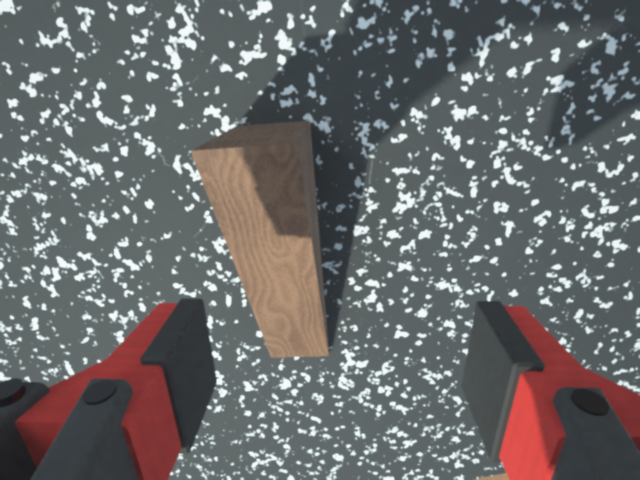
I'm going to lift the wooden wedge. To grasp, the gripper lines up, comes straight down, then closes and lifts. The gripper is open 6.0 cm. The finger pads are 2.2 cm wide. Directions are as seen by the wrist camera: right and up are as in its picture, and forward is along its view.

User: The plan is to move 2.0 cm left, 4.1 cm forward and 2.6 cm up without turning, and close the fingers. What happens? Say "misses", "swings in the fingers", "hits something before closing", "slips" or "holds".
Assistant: holds

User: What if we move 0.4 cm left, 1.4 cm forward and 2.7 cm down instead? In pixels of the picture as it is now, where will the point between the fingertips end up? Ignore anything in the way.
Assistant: (321, 429)

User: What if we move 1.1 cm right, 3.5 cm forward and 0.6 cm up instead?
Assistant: (366, 297)

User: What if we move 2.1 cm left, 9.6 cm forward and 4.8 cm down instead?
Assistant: (284, 388)

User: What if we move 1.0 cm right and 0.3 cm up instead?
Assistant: (380, 331)
